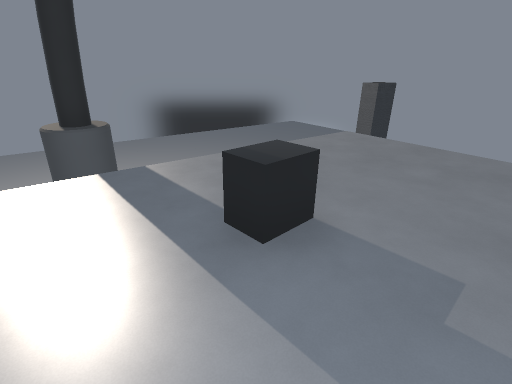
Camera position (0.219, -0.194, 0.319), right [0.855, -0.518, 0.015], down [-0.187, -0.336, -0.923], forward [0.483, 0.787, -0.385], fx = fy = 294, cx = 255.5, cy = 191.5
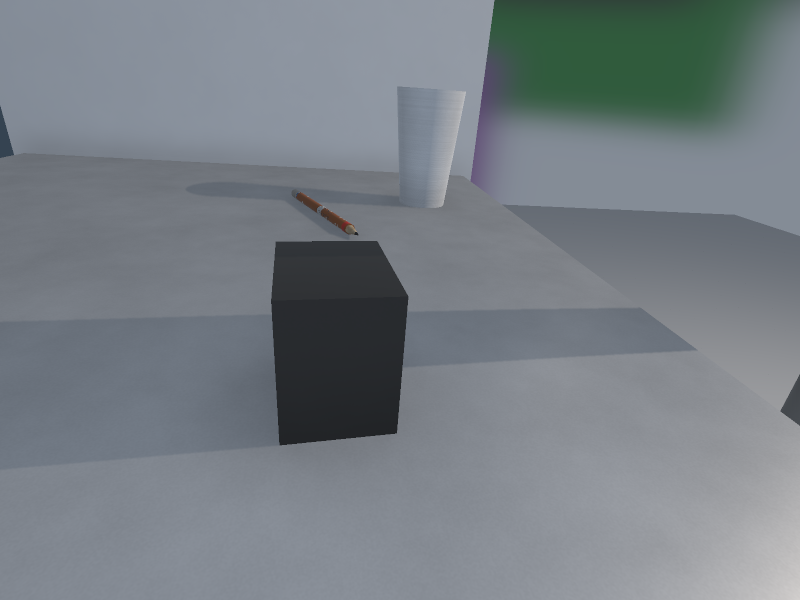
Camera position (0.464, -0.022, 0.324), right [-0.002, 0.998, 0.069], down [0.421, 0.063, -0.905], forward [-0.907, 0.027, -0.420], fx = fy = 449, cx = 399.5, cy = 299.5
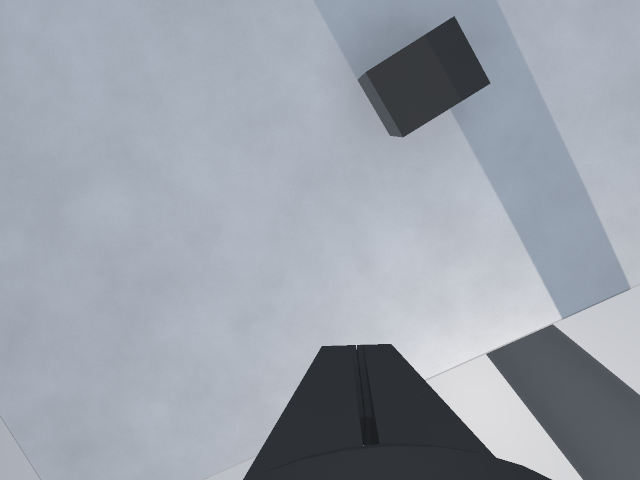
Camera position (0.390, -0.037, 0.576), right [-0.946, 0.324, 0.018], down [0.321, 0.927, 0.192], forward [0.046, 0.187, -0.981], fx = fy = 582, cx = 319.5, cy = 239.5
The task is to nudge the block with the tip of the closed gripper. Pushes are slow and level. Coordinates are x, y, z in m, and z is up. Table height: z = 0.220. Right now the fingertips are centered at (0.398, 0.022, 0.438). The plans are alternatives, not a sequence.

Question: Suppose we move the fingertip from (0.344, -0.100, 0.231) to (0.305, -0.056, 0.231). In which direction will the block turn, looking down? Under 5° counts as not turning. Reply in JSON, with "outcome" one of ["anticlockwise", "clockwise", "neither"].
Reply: {"outcome": "clockwise"}

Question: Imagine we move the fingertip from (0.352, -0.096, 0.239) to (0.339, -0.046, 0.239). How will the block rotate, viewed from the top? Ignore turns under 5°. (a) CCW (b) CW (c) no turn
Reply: a

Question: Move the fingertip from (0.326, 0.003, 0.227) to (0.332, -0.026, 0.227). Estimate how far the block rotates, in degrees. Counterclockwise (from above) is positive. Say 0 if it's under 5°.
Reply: -21
